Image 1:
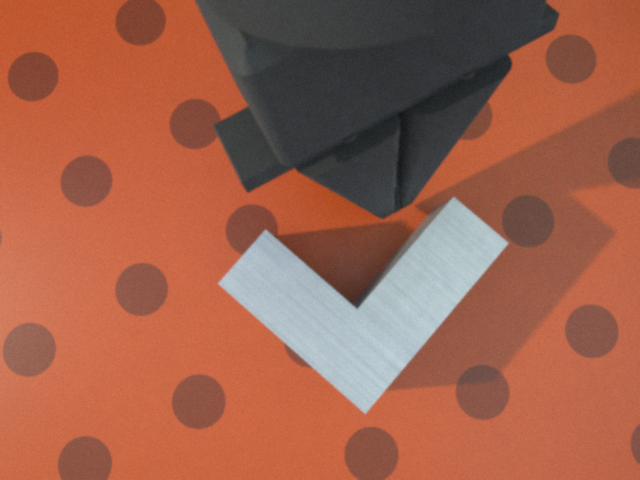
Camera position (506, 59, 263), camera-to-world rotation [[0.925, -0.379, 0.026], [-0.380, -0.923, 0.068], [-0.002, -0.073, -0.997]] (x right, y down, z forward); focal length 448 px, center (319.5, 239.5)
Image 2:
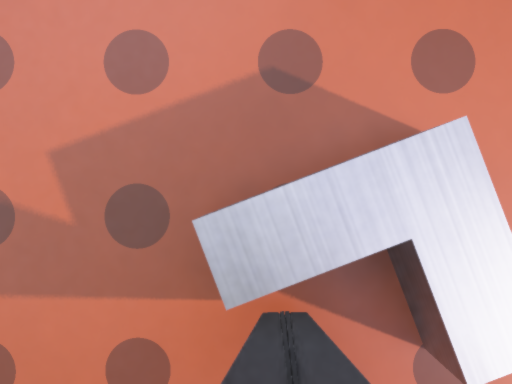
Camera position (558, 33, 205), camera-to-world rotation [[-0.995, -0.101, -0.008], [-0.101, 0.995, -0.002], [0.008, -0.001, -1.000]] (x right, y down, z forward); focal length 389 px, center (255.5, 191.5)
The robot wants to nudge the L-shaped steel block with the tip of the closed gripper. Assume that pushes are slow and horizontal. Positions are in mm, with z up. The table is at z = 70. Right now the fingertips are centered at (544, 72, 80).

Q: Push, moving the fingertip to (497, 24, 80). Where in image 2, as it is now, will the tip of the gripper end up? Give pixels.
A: (441, 181)

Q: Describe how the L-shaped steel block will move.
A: It slides, and turns counterclockwise by about 15° (seen from above).

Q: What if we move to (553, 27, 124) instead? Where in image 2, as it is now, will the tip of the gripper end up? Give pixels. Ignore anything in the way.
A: (280, 164)

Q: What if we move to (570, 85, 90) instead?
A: (193, 361)

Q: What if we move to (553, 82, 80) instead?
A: (252, 345)

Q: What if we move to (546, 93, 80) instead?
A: (270, 381)
